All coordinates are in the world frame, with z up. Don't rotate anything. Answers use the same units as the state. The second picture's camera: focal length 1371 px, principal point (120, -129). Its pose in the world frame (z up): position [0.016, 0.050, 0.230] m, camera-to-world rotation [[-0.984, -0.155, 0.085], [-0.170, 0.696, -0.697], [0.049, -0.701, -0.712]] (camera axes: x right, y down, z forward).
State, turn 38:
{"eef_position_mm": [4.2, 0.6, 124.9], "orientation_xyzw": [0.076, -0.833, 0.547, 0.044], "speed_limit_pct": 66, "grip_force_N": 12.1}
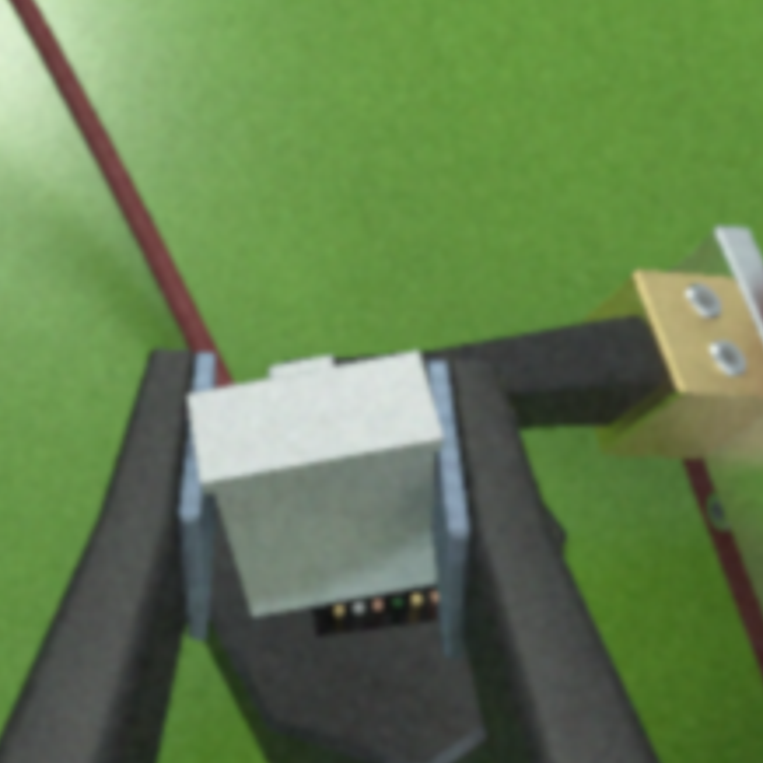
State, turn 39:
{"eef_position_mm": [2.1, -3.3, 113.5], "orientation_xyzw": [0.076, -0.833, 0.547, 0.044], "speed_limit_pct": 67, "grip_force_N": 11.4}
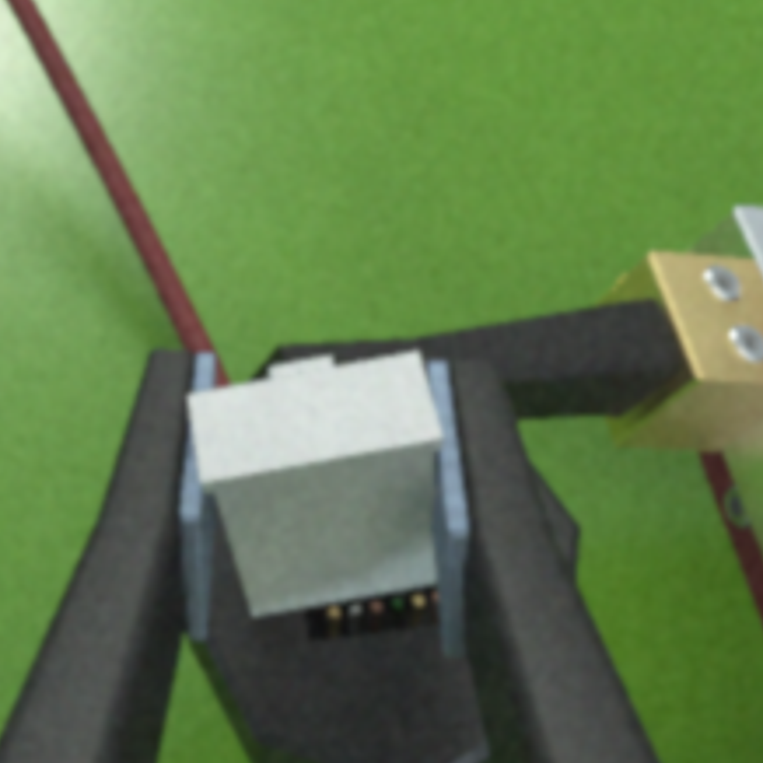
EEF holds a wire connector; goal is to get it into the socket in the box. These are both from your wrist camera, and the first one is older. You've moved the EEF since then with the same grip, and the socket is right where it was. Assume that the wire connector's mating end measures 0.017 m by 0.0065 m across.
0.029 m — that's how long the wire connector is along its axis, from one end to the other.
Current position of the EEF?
[2.1, -3.3, 113.5]
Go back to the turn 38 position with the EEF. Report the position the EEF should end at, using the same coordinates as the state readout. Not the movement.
[4.2, 0.6, 124.9]
